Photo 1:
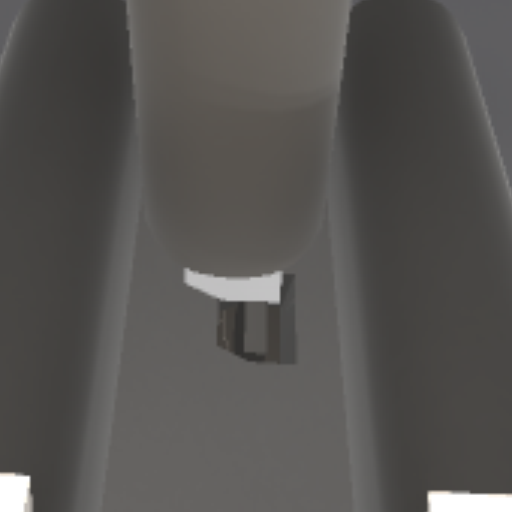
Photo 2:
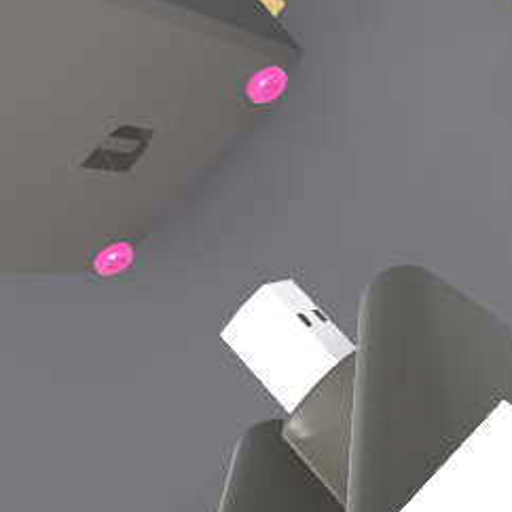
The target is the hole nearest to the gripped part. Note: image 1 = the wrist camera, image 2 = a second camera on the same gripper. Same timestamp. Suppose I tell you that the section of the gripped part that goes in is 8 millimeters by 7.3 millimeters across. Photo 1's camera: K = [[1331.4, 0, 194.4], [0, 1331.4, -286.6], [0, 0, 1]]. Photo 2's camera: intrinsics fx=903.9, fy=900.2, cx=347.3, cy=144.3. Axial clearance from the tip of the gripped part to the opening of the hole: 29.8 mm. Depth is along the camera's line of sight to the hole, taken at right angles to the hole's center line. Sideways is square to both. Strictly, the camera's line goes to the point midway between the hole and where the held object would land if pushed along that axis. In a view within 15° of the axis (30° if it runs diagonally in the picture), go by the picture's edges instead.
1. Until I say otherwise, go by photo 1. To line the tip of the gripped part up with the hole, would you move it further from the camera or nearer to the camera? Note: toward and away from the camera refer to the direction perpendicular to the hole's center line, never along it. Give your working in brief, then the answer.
Photo 1: leading end at [232, 250], hole at [256, 316]
Photo 2: leading end at [258, 304], hole at [121, 149]
Let g be the gap along the axis, d the offset away from photo 1's camera, and s the offset to the right in photo 1
s ≈ -3.9 mm
In photo 1 it looks 3.5 mm out along the axis: 0.28 g + 0.96 d + 0.05 s = 3.5
In photo 2 it looks 22.3 mm out along the axis: 0.84 g + 0.53 d + 0.11 s = 22.3
Solving: g = 30.2 mm, d = -5.0 mm
Answer: Further
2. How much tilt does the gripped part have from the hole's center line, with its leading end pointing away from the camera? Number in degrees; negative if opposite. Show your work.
Leading end at [232, 250]
30 mm back along its center line: [237, 51]
If it were straight, that would be at [280, 98]
The difference has a component of 28.3 px further from the camera
At about 14.9 px/mm, that's 28.3 / 14.9 = 1.9 mm
Its tail end leans asin(1.9 / 30) = 4° that way, so its leading end points nearer to the camera
Answer: -4
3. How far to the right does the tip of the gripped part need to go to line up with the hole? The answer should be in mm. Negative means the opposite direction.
3.9
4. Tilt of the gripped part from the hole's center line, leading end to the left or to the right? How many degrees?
Right, 7°
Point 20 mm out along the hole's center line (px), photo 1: [282, 252]
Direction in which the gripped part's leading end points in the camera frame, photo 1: [0.01, 0.71, 0.71]
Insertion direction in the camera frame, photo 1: [-0.08, 0.63, 0.78]
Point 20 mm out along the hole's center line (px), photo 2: [201, 267]
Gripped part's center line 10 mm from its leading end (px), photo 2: [319, 371]
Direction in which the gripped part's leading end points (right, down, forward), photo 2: [-0.68, -0.64, 0.35]
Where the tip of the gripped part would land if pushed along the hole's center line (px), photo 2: [128, 116]
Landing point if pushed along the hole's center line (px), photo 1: [202, 347]
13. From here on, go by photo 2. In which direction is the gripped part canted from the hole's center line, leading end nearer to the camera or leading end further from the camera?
Nearer
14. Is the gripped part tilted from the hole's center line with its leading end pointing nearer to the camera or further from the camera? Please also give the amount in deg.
Nearer, 2°
